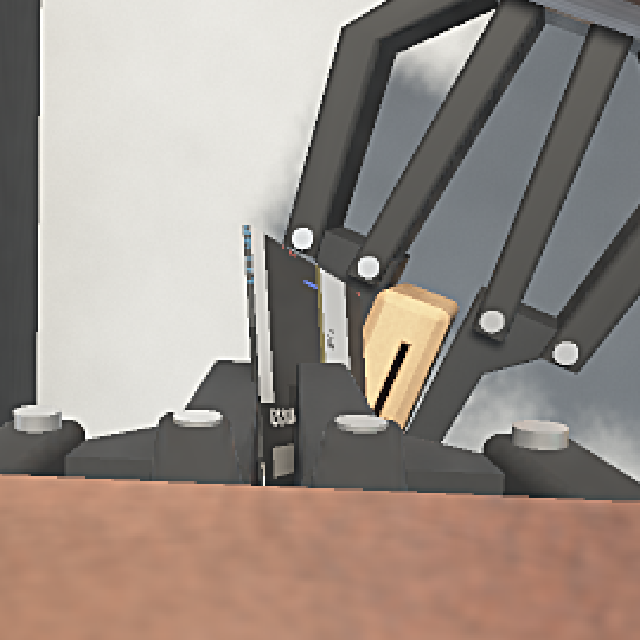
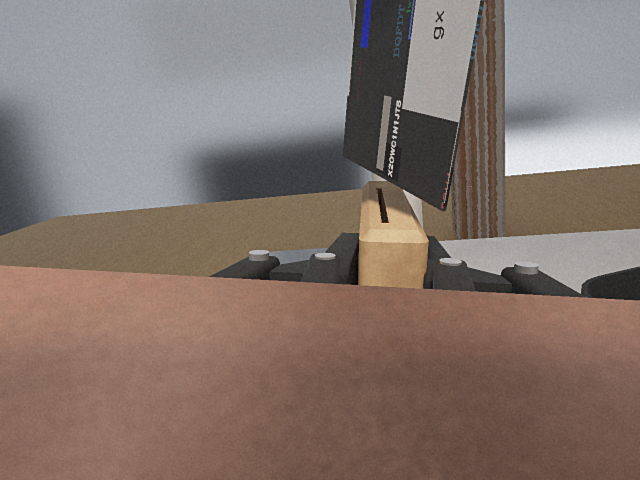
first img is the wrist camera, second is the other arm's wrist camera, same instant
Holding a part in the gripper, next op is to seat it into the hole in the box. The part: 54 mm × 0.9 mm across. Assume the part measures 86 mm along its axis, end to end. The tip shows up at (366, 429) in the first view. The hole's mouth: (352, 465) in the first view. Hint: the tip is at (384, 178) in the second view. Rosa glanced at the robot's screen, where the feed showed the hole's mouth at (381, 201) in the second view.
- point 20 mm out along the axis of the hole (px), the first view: (337, 487)
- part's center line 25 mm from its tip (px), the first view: (345, 432)
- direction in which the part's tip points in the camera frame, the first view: [0.40, 0.00, 0.92]
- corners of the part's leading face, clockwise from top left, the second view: (344, 157), (346, 157), (442, 209), (438, 209)
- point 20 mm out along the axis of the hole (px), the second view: (384, 131)
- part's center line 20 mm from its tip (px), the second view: (393, 100)
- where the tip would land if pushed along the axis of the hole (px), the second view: (382, 208)
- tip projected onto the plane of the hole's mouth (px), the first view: (371, 422)
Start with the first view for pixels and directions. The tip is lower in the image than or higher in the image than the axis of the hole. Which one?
higher
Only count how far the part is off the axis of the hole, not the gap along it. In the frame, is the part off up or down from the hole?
up
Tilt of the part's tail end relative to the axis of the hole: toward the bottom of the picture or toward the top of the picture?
up
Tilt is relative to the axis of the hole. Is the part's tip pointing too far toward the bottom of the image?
Yes
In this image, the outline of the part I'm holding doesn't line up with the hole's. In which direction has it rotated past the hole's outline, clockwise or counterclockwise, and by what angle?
Counterclockwise, 26.9°.
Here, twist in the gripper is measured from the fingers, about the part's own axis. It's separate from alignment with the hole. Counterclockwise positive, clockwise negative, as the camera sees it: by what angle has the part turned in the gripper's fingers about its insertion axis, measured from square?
5.1°
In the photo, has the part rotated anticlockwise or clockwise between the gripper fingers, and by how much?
It has rotated 5.1° anticlockwise between the fingers.
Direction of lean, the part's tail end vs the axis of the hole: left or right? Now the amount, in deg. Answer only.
1.4 degrees left
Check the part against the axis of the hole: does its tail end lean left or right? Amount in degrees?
1.4 degrees left
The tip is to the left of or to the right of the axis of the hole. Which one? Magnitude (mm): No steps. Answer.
4 mm right
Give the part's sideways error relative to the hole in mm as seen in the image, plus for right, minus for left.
+4 mm
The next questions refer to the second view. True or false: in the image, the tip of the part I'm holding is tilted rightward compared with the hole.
False
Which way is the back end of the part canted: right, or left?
It's canted right.
